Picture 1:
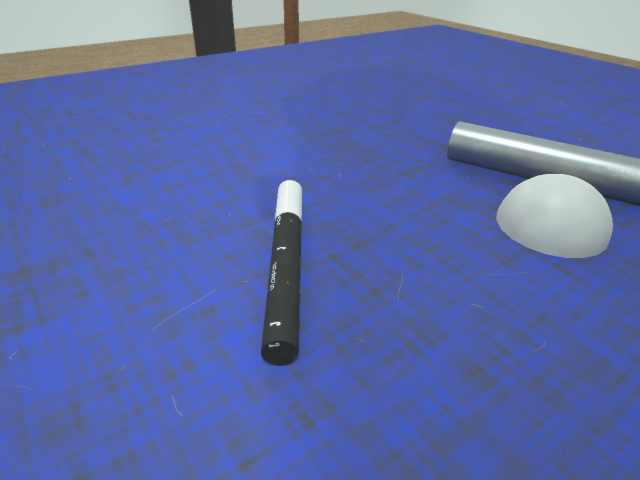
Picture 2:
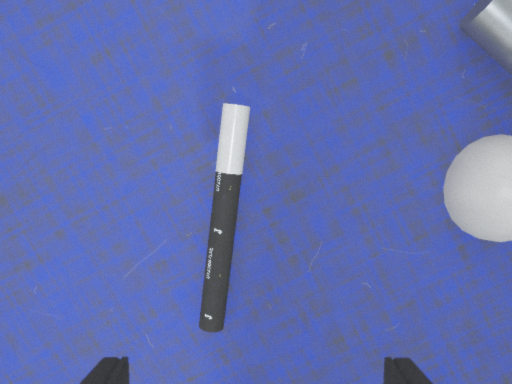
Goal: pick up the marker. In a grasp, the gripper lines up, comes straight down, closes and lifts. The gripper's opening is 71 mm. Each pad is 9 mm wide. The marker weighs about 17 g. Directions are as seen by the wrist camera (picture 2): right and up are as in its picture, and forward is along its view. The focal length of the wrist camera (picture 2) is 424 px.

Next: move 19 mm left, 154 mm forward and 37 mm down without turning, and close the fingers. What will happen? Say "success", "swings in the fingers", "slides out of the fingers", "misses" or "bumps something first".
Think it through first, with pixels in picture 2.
Open fingertips: (170, 326) and (281, 327)
Their height above the table: 6 mm
Way in: clear.
The fingers overlap it by 10 mm from their tips.
Width at the pads: 15 mm
Once gripped, the pads press on it head-on.
Weight: about 17 g
Center of mass: (223, 219), 70 mm horizontally from the middle of where it's gripped
The pads can hold that.
Answer: success
